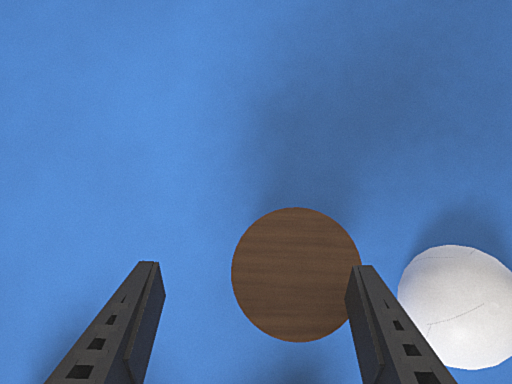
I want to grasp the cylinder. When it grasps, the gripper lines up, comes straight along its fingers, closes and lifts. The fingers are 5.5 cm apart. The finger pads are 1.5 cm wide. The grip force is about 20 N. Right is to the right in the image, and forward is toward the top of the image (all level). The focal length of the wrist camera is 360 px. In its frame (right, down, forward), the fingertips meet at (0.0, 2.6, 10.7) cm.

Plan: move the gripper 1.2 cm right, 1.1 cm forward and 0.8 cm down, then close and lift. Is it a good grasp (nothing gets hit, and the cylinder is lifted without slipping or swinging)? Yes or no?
Yes
